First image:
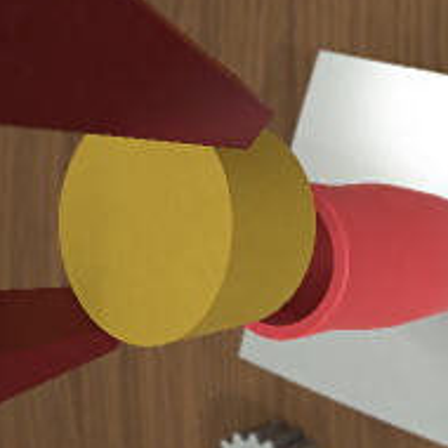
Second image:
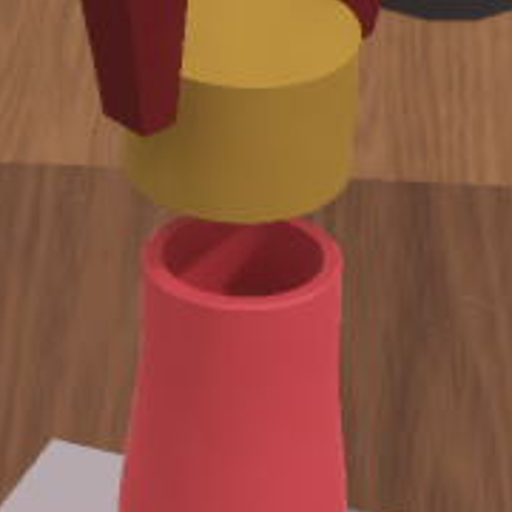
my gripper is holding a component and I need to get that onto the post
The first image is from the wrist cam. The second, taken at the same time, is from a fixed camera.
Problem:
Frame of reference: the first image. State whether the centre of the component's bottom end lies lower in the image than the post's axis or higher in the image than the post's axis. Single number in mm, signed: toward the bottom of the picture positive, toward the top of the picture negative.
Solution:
-6.5
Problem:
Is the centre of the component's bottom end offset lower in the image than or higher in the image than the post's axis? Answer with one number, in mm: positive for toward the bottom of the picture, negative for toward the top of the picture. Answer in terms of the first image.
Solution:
-6.5
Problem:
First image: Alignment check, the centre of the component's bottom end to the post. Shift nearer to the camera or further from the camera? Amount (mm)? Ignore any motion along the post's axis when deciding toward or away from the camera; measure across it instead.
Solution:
nearer, 1.9 mm
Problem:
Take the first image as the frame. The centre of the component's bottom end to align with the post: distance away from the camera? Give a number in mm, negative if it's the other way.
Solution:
-1.9
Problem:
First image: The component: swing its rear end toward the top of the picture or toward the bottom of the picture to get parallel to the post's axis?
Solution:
up
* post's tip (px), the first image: (274, 259)
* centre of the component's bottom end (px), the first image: (228, 222)
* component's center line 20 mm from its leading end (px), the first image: (152, 223)
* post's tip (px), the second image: (242, 255)
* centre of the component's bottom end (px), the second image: (236, 163)
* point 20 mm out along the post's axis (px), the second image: (247, 142)
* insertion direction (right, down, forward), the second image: [-0.01, 0.85, 0.53]
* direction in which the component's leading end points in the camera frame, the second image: [-0.03, 0.82, 0.56]
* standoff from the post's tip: 12.7 mm
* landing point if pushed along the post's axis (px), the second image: (233, 233)
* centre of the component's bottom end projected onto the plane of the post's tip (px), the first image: (267, 225)
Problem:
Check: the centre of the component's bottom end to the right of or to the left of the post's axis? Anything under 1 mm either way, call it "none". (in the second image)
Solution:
left
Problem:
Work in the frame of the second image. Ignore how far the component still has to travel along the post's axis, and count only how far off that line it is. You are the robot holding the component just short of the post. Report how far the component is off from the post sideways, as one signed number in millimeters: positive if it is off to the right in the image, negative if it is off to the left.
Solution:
-1.5 mm
